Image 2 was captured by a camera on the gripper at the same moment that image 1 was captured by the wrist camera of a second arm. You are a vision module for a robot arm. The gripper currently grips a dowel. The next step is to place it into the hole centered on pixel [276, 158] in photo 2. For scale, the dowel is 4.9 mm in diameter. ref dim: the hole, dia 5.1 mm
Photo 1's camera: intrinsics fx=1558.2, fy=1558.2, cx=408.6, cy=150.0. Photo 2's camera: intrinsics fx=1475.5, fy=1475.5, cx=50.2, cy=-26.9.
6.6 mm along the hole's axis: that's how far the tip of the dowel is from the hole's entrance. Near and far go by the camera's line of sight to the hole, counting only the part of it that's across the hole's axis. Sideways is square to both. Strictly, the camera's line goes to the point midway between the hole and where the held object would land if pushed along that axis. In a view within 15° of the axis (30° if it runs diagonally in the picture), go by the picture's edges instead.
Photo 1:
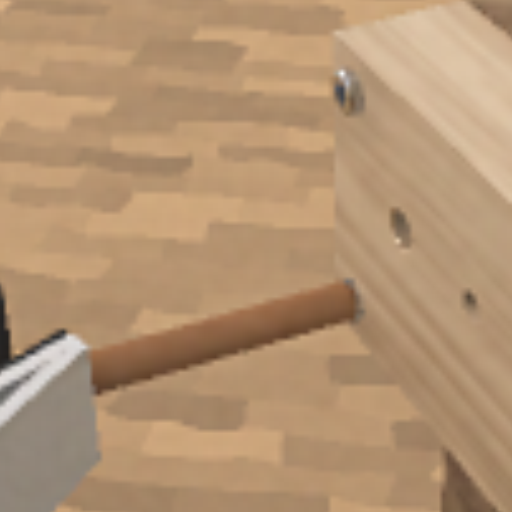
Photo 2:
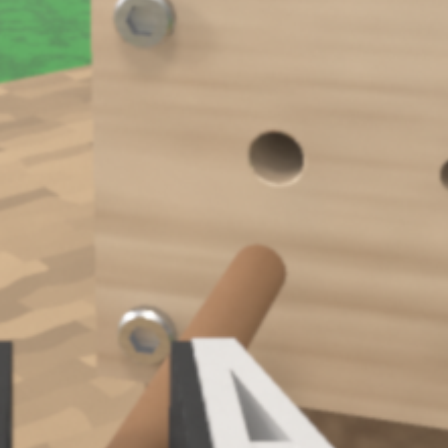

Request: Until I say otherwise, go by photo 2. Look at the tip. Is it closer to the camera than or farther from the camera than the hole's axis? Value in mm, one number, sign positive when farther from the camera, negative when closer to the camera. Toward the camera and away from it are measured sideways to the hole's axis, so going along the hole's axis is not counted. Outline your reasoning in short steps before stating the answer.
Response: Photo 2: tip at [261, 267], hole at [276, 158]
Photo 1: tip at [351, 299], hole at [400, 229]
Let g be the gap along the axis, d the offset away from photo 2's camera, and s the offset to the right in photo 2
s ≈ 3.7 mm
In photo 2 it looks 9.0 mm out along the axis: 0.38 g + 0.92 d - 0.03 s = 9.0
In photo 1 it looks 8.1 mm out along the axis: 0.92 g + 0.36 d - 0.16 s = 8.1
Solving: g = 6.6 mm, d = 7.2 mm
So: +7.2
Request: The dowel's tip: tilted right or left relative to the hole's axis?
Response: right
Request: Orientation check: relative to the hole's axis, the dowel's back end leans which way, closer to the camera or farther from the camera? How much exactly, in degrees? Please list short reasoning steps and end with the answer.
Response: If it were straight, the dowel would be seen about 26° from end-on
It's seen about 25° from end-on
Its back end leans 26 - 25 = 1° closer to the camera, so its tip points farther from the camera
So: closer, 1 degree
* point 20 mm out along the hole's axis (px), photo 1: [247, 276]
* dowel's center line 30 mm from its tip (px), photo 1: [112, 367]
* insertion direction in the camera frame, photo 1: [0.88, -0.25, 0.41]
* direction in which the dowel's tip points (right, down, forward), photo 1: [0.88, -0.22, 0.42]
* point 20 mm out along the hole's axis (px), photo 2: [226, 238]
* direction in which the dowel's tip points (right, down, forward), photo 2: [0.36, -0.18, 0.92]
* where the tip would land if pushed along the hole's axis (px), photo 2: [275, 240]
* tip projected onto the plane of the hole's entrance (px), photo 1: [400, 283]
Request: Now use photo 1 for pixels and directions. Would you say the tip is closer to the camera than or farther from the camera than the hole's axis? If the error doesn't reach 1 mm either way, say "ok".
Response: farther
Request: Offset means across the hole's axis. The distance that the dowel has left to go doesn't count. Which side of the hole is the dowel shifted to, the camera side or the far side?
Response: The far side, 5.2 mm.
